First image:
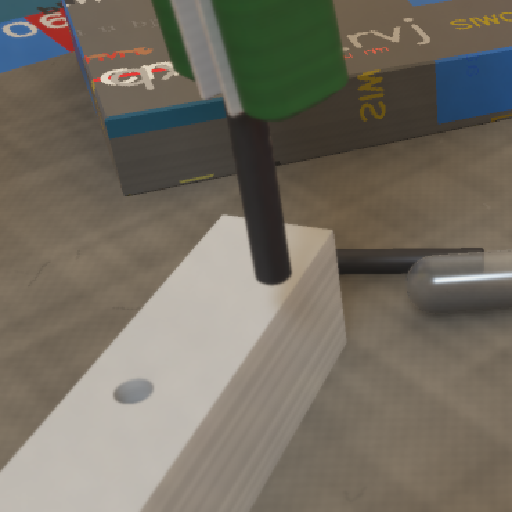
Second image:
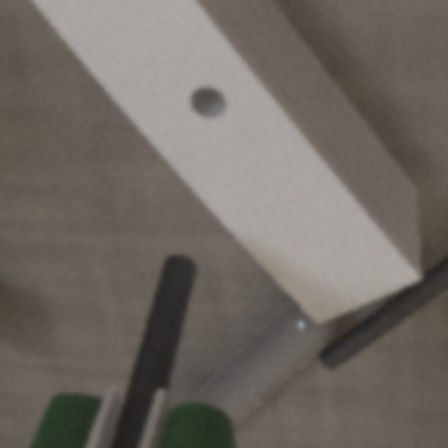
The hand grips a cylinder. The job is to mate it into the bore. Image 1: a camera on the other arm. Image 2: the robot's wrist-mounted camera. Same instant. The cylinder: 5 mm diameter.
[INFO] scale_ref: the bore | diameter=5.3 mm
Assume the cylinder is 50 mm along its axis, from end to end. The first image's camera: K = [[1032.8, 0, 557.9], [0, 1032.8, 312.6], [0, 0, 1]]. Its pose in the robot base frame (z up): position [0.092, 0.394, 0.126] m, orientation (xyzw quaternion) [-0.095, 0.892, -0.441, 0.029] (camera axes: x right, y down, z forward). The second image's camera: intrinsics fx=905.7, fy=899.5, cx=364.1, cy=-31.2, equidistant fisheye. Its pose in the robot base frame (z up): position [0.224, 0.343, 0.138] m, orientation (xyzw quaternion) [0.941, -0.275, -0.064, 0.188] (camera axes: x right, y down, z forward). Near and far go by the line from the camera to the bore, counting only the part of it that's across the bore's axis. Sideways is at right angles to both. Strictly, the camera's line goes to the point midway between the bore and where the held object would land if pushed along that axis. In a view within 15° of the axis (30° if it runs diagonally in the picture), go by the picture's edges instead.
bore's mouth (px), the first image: [133, 391]
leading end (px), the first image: [274, 277]
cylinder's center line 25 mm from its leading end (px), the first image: [247, 116]
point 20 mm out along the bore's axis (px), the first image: [98, 272]
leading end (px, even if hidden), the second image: [181, 264]
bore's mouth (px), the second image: [208, 102]
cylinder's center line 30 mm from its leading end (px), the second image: [138, 422]
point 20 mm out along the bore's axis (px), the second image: [181, 186]
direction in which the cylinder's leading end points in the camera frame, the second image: [0.02, -0.39, 0.92]
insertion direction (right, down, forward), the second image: [0.02, -0.39, 0.92]
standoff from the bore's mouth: 10.9 mm
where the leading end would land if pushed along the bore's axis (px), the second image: [193, 218]
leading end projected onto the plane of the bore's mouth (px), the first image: [284, 337]

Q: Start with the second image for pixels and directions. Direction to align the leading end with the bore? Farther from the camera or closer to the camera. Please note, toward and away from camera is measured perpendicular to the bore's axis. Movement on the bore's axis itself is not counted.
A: closer

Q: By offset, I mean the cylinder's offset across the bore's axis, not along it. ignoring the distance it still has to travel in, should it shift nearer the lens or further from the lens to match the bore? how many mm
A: nearer the lens, 21.7 mm

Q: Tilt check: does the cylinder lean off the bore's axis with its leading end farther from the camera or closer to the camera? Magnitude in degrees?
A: 0°
